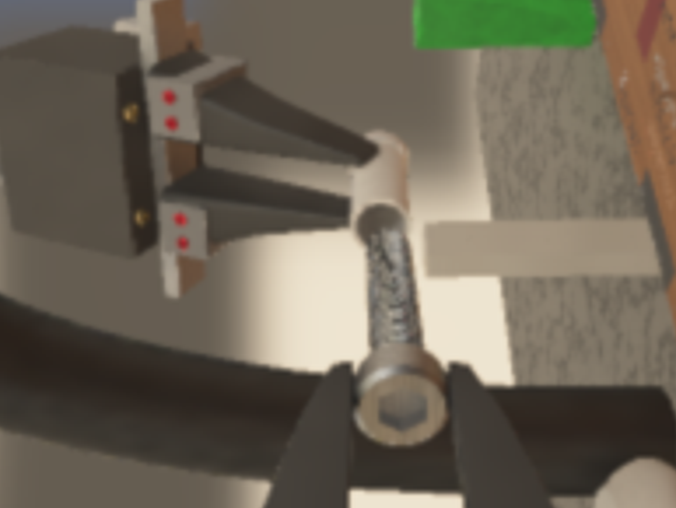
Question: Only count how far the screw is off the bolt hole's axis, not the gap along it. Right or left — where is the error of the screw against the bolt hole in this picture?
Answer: Right

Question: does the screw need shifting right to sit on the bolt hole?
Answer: no
